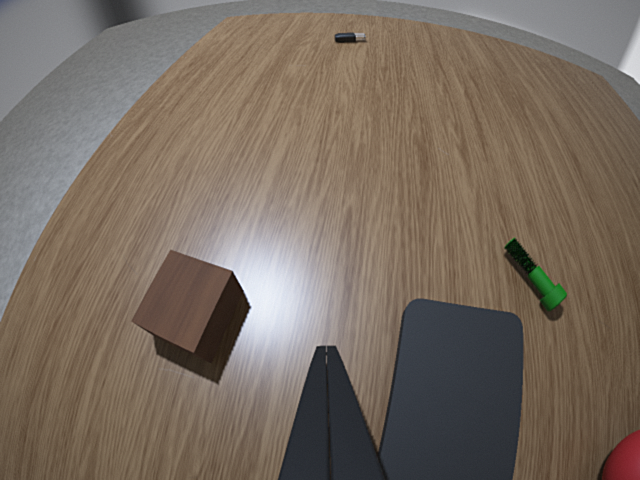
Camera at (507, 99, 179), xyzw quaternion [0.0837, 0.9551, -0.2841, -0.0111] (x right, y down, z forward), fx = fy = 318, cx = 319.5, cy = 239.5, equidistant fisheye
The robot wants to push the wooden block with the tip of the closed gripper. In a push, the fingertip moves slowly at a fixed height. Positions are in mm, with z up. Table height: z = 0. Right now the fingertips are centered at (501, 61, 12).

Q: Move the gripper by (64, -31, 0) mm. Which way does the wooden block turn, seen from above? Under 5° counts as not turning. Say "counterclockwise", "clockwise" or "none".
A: none
